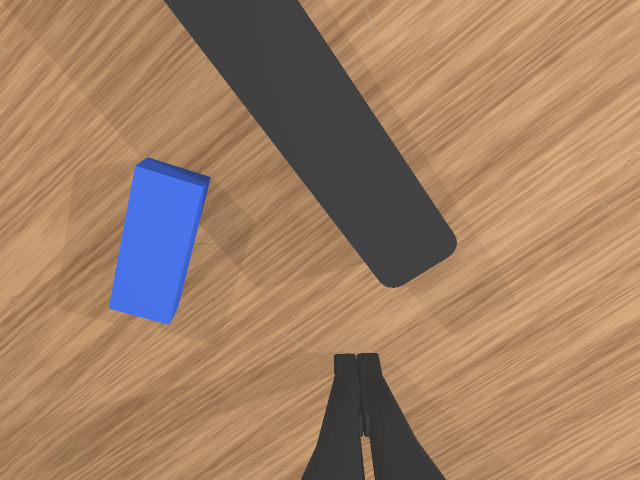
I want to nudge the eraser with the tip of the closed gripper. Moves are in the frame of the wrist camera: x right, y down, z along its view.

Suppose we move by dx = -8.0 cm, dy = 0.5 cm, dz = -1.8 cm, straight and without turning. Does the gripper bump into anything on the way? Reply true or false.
false
